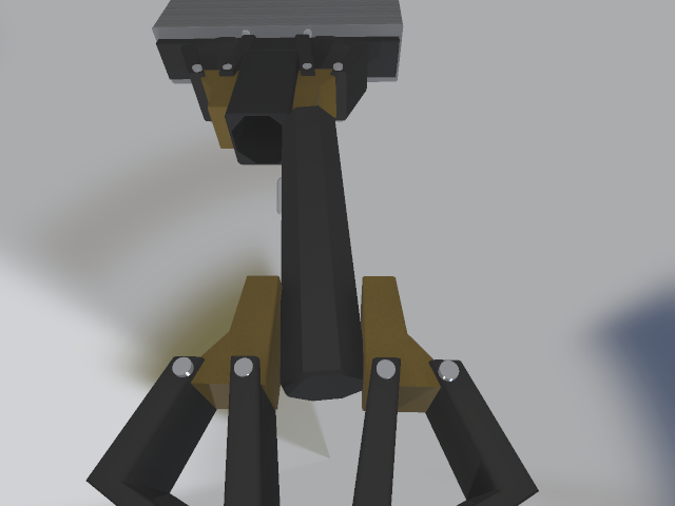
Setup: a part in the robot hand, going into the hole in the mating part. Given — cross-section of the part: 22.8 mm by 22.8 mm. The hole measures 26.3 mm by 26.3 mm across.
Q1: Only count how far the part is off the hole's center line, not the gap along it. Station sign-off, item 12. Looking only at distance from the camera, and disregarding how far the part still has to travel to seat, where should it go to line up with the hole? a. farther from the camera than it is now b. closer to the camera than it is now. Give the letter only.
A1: a
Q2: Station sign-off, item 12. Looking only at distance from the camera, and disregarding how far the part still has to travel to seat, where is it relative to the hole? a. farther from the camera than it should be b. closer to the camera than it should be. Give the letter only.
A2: b
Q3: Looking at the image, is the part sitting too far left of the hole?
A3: No
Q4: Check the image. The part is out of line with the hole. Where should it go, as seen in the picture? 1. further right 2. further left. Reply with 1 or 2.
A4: 2
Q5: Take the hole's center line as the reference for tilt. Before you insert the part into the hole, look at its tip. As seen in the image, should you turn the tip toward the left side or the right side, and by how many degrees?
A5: The right side, 6 degrees
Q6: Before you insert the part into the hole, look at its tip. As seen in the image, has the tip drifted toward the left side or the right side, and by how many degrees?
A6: The left side, 6 degrees
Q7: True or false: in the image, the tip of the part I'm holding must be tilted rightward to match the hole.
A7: True
